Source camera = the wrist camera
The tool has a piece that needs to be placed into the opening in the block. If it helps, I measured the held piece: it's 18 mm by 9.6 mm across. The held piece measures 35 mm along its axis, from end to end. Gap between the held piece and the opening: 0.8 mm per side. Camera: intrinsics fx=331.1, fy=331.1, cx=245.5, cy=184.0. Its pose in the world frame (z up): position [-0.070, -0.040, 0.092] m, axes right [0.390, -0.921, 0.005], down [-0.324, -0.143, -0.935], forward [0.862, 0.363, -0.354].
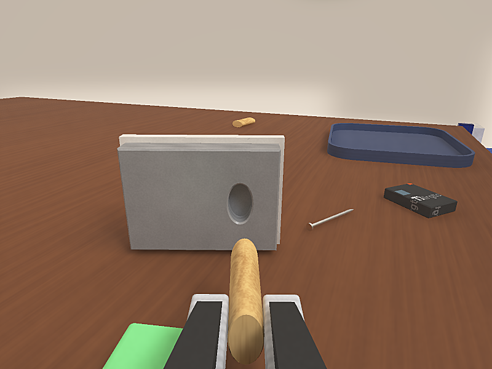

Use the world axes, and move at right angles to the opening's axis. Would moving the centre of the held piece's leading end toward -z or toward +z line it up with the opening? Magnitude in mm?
2.8 mm +z

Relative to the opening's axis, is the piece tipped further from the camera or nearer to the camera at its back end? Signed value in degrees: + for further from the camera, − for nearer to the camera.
2

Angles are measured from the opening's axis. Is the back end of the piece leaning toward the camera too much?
No

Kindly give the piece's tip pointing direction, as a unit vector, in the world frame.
[0.91, 0.41, 0.04]

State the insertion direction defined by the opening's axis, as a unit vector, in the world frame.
[0.92, 0.39, 0.00]

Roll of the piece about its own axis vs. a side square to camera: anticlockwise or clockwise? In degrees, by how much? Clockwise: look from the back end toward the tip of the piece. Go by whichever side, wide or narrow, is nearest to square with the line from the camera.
1° clockwise

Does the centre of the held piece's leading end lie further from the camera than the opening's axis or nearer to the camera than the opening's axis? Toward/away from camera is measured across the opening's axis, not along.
Further

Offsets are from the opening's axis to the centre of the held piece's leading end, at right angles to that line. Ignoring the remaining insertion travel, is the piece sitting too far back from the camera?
Yes.

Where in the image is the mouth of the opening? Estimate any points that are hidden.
x=240, y=204

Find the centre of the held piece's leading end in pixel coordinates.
x=244, y=259

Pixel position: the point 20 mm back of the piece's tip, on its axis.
x=245, y=299

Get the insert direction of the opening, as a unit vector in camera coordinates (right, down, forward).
[0.00, -0.35, 0.94]

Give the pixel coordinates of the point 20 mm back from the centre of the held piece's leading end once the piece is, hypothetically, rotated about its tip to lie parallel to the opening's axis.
x=243, y=297

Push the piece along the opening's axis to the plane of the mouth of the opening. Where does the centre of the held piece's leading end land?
x=245, y=209

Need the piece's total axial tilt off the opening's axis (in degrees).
2
